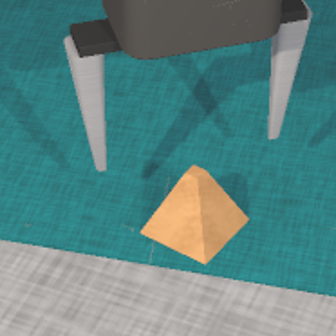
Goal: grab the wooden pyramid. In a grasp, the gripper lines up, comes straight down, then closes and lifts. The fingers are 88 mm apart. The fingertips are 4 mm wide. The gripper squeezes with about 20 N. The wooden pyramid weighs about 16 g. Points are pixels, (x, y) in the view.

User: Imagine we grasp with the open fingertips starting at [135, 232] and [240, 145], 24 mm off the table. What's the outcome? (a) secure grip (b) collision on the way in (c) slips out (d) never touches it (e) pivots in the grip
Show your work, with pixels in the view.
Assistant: Way in: clear.
The fingers overlap it by 14 mm from their tips.
Width at the pads: 19 mm
Once gripped, the pads press on it about 25° from head-on.
Weight: about 16 g
Center of mass: [195, 210], 4 mm horizontally from the middle of where it's gripped
The pads can hold that.
Answer: a
